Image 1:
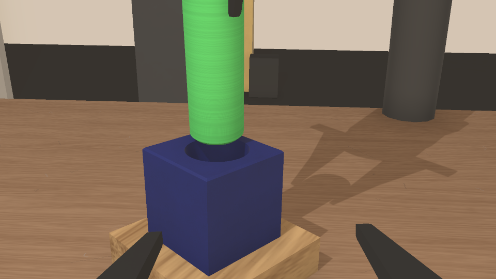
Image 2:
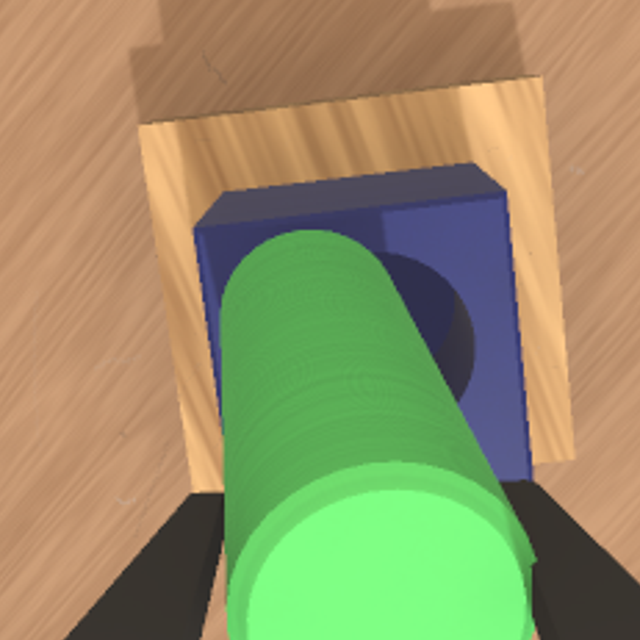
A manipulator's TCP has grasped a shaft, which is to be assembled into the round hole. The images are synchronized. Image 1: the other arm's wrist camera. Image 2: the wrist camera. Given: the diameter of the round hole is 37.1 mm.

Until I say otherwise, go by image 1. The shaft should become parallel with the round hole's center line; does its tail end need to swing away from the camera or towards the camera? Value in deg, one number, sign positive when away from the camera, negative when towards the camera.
+8

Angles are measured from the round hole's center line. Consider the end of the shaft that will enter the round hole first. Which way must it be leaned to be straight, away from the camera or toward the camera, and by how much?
Toward the camera, 8°

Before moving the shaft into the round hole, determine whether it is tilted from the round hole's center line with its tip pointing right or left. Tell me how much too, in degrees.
Right, 1°

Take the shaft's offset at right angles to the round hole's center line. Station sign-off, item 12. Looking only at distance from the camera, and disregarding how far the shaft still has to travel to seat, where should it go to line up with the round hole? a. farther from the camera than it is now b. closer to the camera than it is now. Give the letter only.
b

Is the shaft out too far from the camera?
Yes
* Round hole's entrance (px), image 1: (217, 149)
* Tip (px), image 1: (216, 133)
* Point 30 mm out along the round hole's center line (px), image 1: (216, 97)
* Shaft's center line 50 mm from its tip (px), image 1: (214, 52)
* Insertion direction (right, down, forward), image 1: [-0.01, 0.93, 0.36]
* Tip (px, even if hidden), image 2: (308, 312)
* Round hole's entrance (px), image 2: (375, 350)
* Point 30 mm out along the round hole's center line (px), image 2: (380, 397)
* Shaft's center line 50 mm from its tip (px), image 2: (337, 421)
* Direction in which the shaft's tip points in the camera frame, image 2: [-0.10, -0.27, 0.96]
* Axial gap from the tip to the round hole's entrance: 4 mm
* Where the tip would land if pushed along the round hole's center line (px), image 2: (309, 308)
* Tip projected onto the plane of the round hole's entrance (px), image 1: (217, 139)
